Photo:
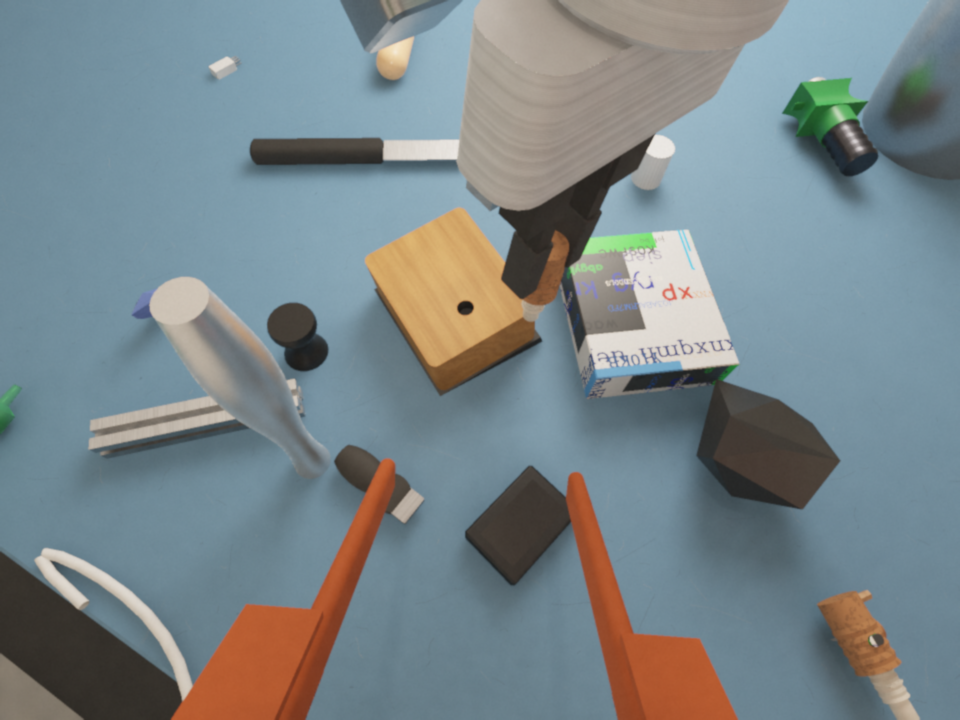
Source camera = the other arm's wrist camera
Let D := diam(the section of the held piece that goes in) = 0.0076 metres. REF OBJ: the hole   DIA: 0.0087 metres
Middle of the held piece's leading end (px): (530, 315)
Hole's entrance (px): (465, 307)
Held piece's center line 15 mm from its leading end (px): (535, 295)
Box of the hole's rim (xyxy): [456, 300, 473, 315]
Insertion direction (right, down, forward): [0.07, 0.40, 0.92]
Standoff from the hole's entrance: 12.6 mm
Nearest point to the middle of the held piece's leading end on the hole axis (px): (463, 295)
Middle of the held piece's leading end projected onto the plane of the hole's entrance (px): (529, 327)
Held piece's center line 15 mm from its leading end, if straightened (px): (530, 299)

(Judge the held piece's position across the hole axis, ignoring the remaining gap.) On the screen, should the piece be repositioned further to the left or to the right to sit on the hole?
It should be repositioned further to the left.

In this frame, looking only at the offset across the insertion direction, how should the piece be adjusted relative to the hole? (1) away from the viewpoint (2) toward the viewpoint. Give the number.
1

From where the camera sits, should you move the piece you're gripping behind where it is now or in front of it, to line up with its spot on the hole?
Behind

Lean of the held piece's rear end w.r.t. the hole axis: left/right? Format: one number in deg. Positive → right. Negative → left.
8

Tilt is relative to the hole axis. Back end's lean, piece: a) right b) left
a

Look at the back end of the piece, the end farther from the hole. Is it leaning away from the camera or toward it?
Away

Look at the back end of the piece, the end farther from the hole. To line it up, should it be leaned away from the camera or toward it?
Toward it
